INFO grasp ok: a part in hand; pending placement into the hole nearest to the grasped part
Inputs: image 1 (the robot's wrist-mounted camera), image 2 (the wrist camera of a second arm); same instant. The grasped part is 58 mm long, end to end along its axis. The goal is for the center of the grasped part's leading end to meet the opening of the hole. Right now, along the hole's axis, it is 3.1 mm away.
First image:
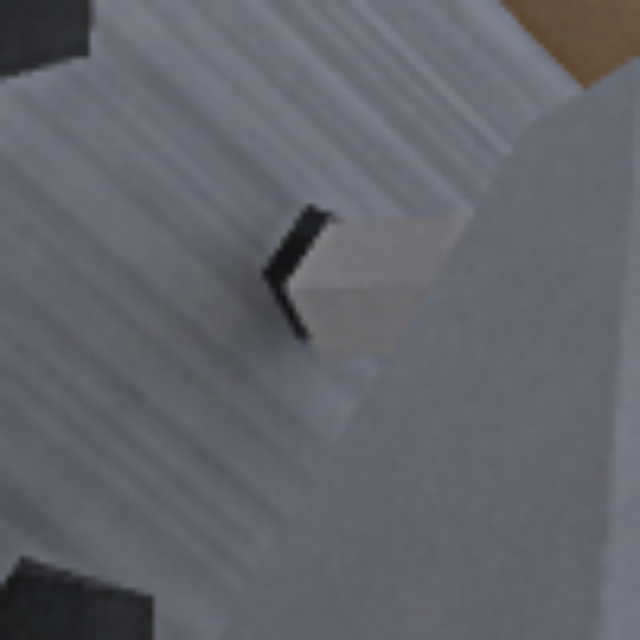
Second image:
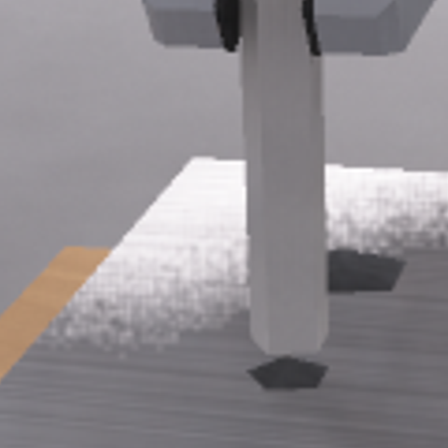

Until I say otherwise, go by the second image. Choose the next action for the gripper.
Move the part 0.0011 m toward the viewer. Then guide it straight in.
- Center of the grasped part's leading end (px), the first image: [341, 287]
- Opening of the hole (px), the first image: [322, 273]
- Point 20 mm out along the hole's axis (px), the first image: [523, 266]
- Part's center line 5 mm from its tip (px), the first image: [389, 287]
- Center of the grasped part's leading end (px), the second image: [290, 340]
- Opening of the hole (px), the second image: [288, 374]
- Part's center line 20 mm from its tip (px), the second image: [284, 140]
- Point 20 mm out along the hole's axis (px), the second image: [284, 176]
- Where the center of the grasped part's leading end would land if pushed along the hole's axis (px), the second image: [291, 369]
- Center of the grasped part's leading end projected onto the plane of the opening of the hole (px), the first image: [313, 288]
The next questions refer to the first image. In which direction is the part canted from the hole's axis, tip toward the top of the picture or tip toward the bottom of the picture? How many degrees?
0°
